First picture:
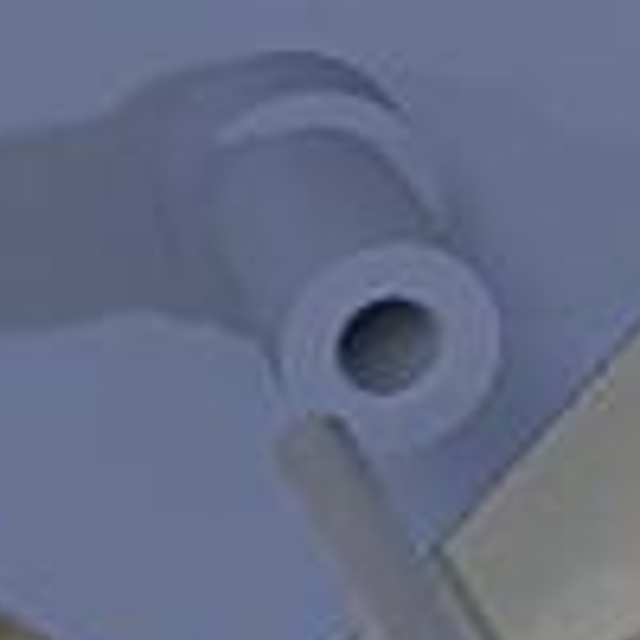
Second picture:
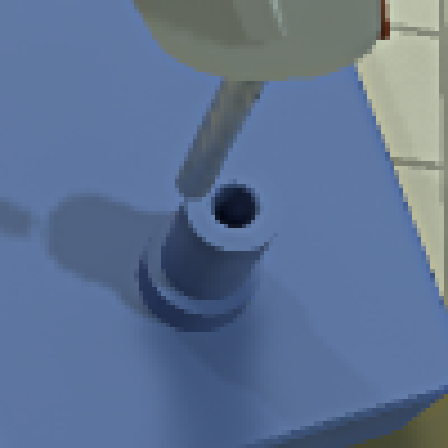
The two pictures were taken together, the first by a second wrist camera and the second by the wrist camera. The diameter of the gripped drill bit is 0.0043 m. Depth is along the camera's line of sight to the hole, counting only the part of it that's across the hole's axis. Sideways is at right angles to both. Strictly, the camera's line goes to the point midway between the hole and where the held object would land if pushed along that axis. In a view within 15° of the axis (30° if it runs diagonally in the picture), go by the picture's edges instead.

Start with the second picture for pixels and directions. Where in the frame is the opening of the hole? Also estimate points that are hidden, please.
(235, 206)
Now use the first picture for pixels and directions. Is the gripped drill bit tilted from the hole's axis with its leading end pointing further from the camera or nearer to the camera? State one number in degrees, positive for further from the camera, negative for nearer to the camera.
0.0
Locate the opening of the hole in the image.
(391, 350)
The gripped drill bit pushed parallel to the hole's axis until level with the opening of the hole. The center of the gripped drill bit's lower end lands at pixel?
(291, 407)
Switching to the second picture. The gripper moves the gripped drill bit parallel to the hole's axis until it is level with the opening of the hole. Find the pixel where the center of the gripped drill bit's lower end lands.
(185, 201)
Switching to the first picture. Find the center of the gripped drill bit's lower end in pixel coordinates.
(312, 446)
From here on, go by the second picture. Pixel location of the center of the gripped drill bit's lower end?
(192, 184)
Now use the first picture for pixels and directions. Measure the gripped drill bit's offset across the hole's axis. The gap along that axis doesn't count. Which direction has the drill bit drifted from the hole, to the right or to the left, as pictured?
It has drifted to the left.
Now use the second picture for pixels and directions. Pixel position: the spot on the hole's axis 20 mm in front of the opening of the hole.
(276, 135)
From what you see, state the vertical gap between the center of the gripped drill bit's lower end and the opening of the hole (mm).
5 mm
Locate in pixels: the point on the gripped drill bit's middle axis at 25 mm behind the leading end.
(240, 86)
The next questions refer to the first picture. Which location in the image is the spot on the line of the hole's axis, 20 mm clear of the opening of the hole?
(497, 518)
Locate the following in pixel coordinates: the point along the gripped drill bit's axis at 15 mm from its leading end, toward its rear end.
(386, 580)
